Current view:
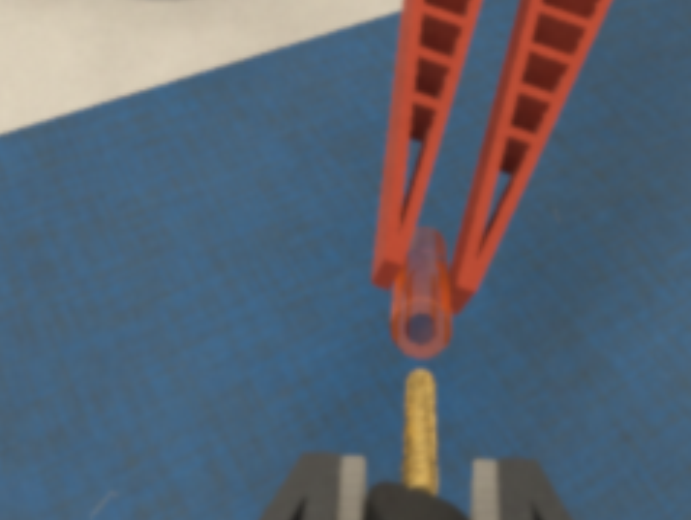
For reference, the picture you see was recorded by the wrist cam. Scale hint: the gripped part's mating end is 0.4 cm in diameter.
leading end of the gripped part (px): [420, 383]
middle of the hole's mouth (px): [421, 329]
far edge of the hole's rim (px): [420, 345]
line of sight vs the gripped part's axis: 24 deg
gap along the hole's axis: 6.7 mm
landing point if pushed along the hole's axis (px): [421, 362]

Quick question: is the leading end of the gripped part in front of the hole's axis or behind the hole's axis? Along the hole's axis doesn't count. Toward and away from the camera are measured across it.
behind

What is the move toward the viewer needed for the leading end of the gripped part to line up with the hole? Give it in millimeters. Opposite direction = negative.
4.8

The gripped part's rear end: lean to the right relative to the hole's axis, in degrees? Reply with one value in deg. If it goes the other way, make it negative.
0
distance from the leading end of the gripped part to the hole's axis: 4.8 mm
